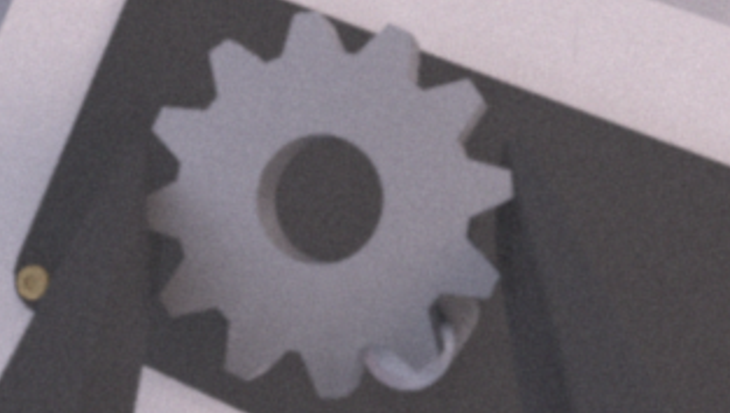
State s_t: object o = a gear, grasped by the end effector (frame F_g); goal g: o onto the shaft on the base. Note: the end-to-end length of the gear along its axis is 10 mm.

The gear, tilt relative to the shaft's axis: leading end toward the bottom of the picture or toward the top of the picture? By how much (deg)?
0°
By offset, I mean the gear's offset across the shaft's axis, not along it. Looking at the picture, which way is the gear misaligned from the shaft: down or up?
Up
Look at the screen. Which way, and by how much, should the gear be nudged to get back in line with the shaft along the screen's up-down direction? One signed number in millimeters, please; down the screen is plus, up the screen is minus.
+17 mm
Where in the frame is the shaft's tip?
(404, 342)
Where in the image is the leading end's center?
(333, 200)
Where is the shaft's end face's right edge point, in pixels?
(438, 342)
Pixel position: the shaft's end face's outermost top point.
(404, 307)
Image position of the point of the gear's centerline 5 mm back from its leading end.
(326, 199)
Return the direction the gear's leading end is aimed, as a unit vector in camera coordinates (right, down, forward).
[0.19, 0.18, 0.97]
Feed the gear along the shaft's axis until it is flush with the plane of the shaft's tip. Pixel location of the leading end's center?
(338, 201)
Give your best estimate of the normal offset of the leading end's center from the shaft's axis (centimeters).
1.9 cm
